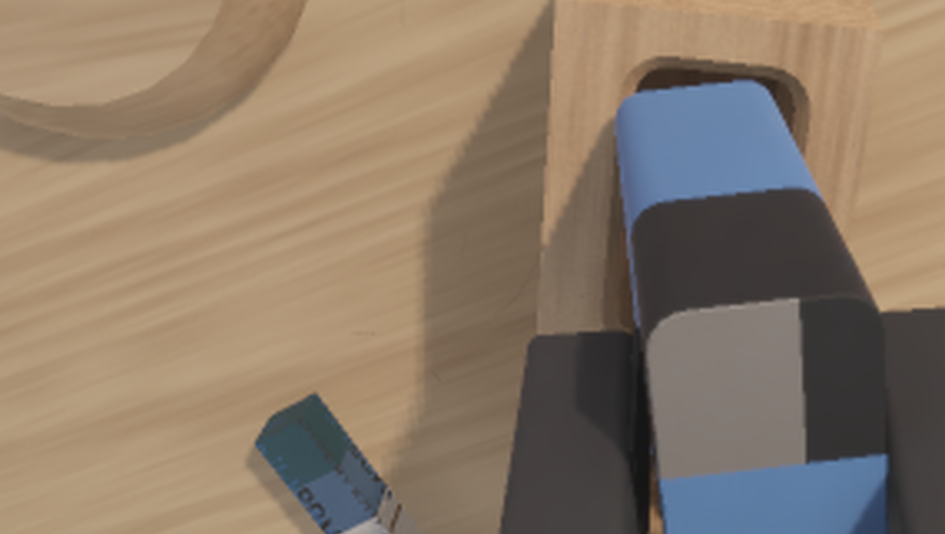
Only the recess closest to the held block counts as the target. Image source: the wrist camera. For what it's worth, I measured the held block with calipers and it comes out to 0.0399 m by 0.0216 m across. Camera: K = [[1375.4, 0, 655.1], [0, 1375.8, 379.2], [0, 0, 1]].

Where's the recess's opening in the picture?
[702, 217]
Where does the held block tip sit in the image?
[703, 225]
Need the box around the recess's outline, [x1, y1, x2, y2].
[612, 67, 800, 353]
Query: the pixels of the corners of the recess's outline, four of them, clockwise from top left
[636, 67], [800, 83], [762, 353], [612, 338]
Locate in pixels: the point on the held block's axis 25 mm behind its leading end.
[723, 299]
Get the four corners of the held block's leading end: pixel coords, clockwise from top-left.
[611, 94], [772, 77], [786, 344], [640, 361]
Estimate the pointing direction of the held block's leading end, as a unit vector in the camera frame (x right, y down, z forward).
[-0.07, -0.46, 0.88]
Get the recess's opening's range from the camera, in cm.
19.6 cm
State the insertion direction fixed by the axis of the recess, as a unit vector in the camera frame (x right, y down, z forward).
[0.03, -0.45, 0.89]
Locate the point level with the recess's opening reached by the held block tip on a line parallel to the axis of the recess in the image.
[703, 218]
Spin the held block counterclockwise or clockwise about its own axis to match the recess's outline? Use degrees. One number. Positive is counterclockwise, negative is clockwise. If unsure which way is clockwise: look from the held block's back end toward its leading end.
-10
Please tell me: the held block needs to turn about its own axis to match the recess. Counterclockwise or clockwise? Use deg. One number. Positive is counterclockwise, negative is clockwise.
-10
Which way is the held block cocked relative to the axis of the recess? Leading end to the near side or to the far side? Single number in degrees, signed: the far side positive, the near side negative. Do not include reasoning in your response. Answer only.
-1
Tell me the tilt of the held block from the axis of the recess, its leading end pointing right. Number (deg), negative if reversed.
-6
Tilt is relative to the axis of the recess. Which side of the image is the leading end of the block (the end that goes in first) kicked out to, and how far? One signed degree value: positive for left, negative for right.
6°
